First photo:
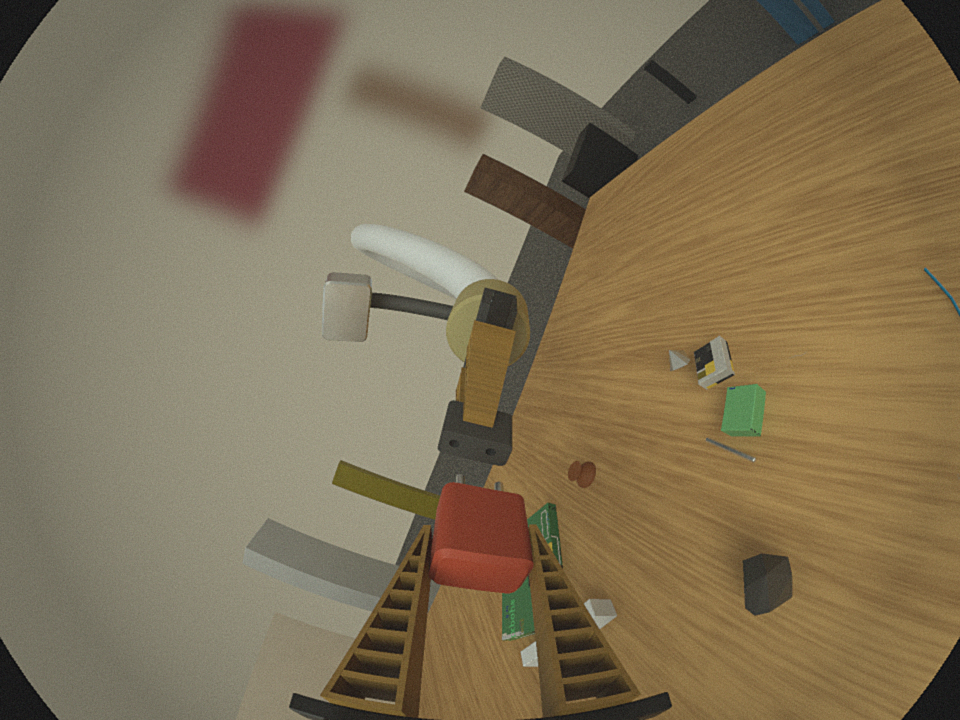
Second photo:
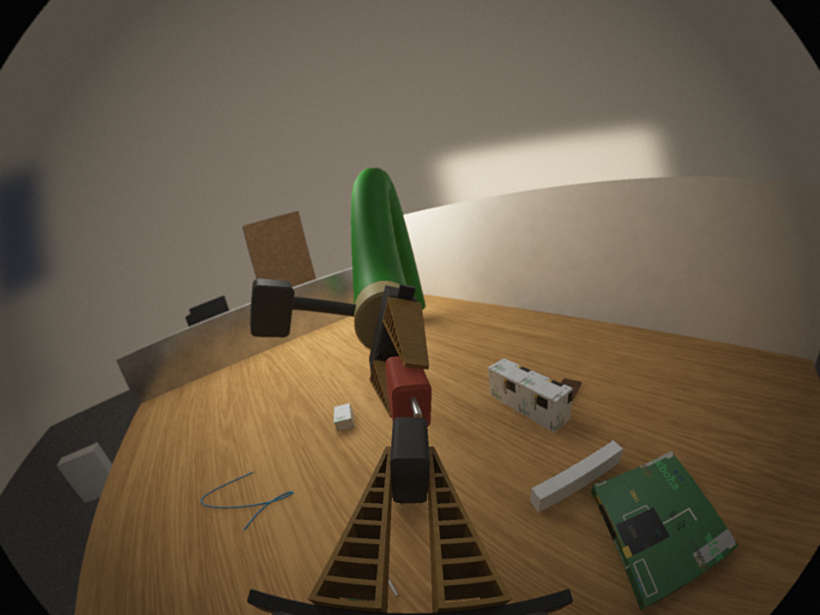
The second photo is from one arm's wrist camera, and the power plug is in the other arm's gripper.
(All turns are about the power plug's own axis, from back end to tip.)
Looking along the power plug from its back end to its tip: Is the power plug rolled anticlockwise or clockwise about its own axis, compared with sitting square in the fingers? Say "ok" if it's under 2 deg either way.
clockwise
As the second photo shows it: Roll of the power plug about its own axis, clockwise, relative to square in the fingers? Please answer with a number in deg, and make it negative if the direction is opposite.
-15
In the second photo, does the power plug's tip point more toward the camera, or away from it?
toward
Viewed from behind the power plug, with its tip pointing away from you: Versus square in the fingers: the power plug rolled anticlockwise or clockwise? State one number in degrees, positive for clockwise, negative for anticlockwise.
+15
